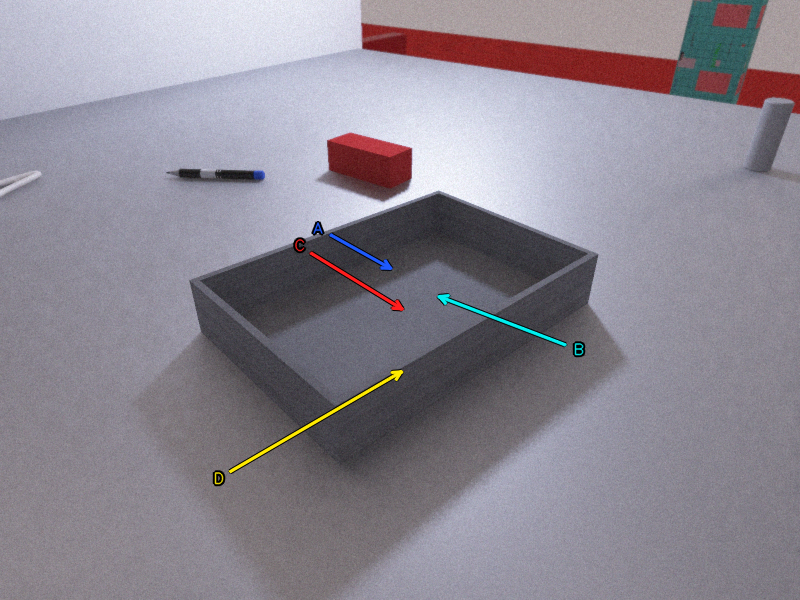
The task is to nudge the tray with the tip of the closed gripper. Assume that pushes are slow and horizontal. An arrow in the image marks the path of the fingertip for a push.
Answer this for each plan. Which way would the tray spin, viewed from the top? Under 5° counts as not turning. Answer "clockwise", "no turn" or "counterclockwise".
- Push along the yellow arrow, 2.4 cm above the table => counterclockwise
